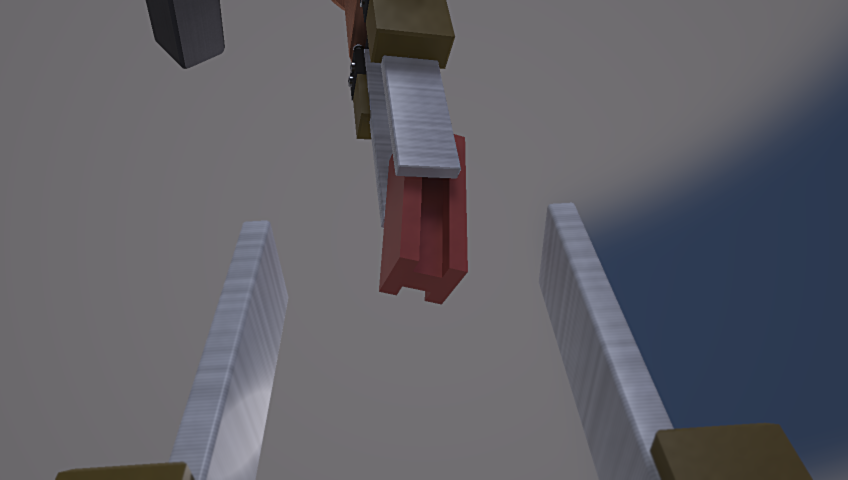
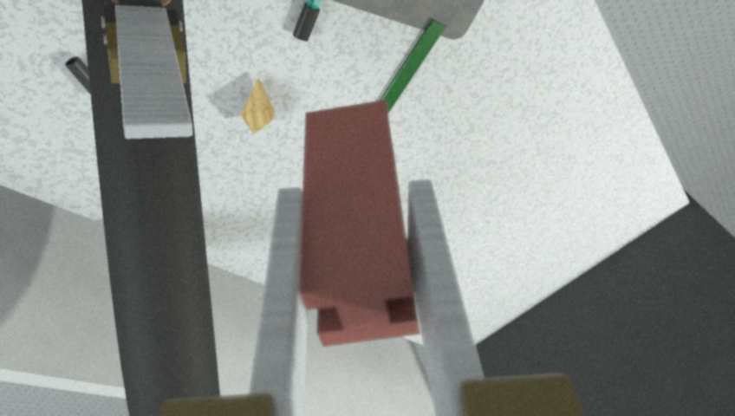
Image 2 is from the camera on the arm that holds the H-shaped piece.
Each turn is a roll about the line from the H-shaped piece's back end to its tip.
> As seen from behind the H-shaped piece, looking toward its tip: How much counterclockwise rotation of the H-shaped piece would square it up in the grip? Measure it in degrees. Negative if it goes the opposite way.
-7

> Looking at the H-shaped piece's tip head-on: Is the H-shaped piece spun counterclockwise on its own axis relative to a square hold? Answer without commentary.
No

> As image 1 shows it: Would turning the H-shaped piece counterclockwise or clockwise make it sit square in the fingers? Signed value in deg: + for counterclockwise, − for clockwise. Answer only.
7

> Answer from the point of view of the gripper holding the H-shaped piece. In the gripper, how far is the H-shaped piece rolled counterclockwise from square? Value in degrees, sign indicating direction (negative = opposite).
7

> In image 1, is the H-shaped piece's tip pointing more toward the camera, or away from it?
Toward
